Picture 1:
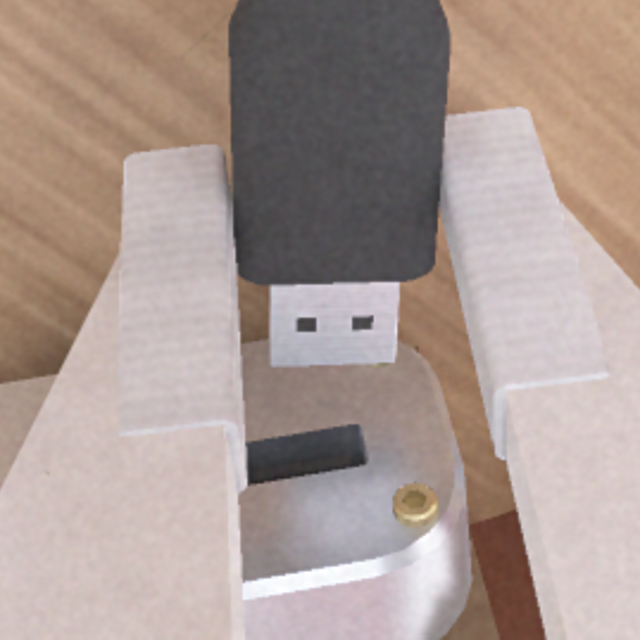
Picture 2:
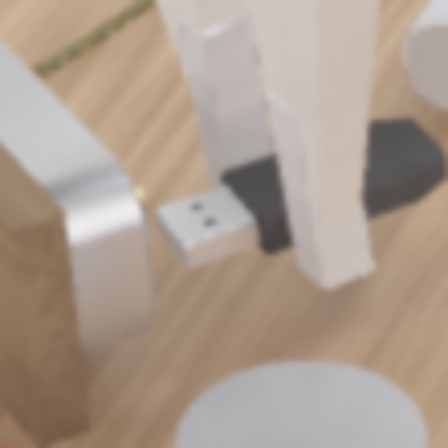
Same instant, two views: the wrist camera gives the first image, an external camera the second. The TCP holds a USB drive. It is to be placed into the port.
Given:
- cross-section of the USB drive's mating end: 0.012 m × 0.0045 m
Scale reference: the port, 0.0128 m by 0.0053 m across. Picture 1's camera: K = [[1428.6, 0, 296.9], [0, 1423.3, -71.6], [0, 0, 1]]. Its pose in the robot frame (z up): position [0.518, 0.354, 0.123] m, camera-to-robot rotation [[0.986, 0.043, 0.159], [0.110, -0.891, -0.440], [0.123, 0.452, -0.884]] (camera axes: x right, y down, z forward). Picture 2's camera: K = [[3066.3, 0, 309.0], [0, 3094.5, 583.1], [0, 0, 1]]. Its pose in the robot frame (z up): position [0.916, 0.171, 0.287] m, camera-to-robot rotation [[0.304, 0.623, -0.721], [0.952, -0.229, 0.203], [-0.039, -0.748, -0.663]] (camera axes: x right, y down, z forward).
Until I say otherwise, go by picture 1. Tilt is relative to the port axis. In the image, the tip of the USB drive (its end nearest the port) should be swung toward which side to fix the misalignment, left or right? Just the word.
right
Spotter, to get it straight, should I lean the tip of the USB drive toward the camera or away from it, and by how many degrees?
Toward the camera, 4°
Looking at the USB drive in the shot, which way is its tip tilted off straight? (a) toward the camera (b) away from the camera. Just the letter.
b
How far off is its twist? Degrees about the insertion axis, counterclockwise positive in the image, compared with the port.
-4
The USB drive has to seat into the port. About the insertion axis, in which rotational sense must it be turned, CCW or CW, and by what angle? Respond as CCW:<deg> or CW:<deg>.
CCW:4
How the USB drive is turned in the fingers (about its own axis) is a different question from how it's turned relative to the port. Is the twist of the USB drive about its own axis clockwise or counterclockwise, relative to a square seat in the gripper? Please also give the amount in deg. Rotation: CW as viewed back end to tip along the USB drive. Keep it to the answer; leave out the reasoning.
Clockwise, 1°
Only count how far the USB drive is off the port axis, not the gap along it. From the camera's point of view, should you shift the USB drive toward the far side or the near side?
The near side
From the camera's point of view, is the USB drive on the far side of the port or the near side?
The far side
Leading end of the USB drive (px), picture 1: x=331, y=348
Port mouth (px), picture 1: x=299, y=454
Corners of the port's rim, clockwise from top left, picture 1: x=231, y=444, x=360, y=422, x=369, y=464, x=236, y=487
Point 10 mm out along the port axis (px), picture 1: x=288, y=378
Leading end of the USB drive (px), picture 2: x=170, y=239
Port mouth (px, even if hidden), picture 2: x=107, y=214
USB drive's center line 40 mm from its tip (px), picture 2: x=409, y=155
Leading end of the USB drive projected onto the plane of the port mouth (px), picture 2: x=123, y=256
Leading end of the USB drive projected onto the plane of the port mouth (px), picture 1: x=339, y=408
